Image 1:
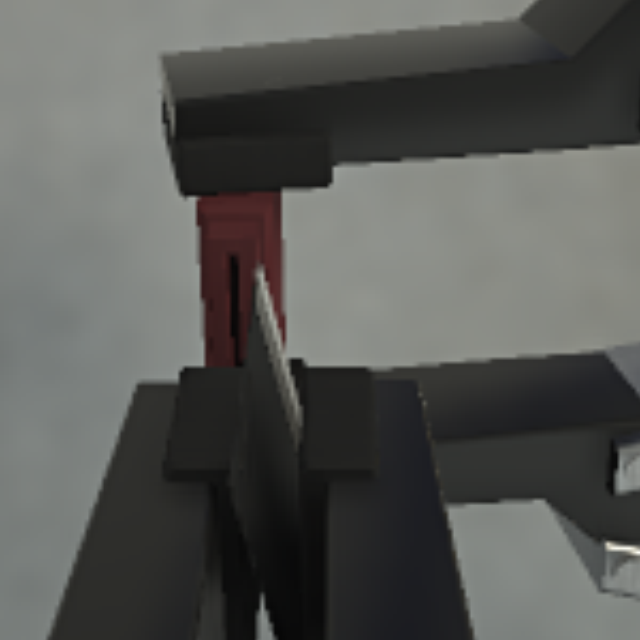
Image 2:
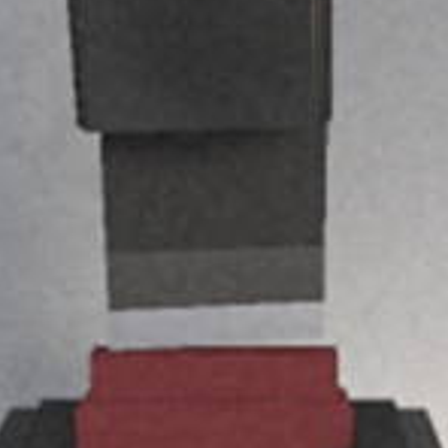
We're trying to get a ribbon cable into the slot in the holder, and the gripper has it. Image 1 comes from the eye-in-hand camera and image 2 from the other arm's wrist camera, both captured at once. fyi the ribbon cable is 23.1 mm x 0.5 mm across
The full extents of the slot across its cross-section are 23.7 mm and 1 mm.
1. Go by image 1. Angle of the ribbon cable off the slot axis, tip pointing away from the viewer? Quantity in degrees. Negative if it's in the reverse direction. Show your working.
If it were straight, the ribbon cable would be seen about 26° from end-on
It's seen about 26° from end-on
Its rear end leans 26 - 26 = 0°
So: 0

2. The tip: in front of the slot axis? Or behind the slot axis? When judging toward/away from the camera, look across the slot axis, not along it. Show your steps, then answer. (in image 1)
Image 1: tip at (286,364), slot at (237,362)
Image 2: tip at (218,343), slot at (215,349)
Let g be the gap along the axis, d the offset away from image 1's camera, and s the offset to the right in image 1
s ≈ 5.0 mm
In image 1 it looks -0.4 mm out along the axis: 0.44 g + 0.9 d - 0.03 s = -0.4
In image 2 it looks 0.7 mm out along the axis: 0.97 g + 0.04 d - 0.25 s = 0.7
Solving: g = 2.1 mm, d = -1.3 mm
So: In front

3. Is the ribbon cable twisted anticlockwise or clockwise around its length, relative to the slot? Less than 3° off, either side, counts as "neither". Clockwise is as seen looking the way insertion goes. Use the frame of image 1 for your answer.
Anticlockwise

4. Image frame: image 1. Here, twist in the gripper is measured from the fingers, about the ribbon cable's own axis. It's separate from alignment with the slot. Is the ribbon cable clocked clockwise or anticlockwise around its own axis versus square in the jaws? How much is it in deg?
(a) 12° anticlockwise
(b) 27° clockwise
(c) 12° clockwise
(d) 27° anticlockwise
a
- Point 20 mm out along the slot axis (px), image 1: (224,457)
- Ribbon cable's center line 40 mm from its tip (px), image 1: (270,591)
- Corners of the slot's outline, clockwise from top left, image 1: (227,256), (237,256), (246,460), (237,460)
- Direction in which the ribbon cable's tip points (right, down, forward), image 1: [-0.01, -0.45, 0.89]
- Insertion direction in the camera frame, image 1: [-0.01, -0.45, 0.89]
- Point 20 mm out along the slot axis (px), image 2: (212,166)
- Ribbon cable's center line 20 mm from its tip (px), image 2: (216,149)
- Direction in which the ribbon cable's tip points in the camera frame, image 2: [0.00, 0.95, 0.31]
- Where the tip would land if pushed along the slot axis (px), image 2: (219,362)
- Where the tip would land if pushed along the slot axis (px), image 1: (286,355)

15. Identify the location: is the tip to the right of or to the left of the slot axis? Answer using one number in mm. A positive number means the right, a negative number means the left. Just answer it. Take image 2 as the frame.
0.4
